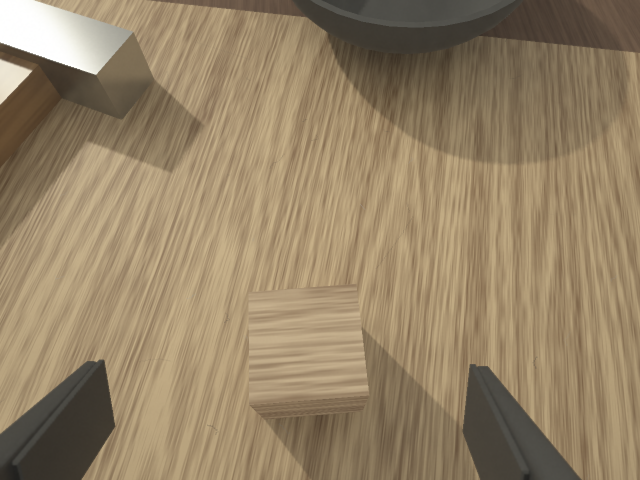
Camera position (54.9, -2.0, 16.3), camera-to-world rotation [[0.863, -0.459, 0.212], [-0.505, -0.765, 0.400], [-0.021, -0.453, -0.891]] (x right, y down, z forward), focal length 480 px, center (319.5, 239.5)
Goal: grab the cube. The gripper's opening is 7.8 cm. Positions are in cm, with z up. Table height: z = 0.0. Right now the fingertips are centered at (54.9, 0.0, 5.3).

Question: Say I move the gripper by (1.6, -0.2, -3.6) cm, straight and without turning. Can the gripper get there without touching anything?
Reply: Yes

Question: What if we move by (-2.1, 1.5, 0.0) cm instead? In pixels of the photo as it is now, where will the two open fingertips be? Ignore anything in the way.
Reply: (1, 382) and (349, 387)

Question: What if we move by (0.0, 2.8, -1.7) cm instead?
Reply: (102, 313) and (385, 316)

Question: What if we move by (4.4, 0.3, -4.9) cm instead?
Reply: (293, 340) and (529, 343)

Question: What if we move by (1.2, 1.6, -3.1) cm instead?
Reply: (175, 341) and (439, 343)

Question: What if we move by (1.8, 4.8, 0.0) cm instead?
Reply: (116, 198) and (407, 198)

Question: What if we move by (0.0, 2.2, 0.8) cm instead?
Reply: (63, 300) and (413, 303)

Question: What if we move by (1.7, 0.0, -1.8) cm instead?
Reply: (200, 370) and (501, 374)

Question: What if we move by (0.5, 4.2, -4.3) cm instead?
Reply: (134, 296) and (365, 298)
